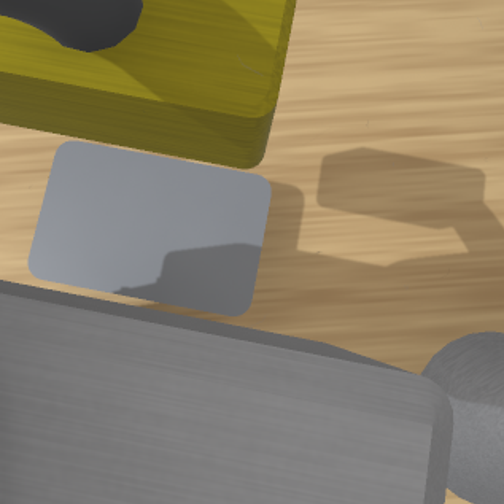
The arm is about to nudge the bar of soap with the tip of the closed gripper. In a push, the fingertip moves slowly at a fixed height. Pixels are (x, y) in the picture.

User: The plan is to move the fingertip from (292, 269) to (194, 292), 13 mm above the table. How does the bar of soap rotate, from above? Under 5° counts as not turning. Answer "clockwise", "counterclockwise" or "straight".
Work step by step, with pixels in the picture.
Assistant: In the picture, it goes mostly left.
The center of mass is at (156, 231).
The push's line passes below the center of mass.
Pushing left, below the center of mass, turns it clockwise.
Answer: clockwise
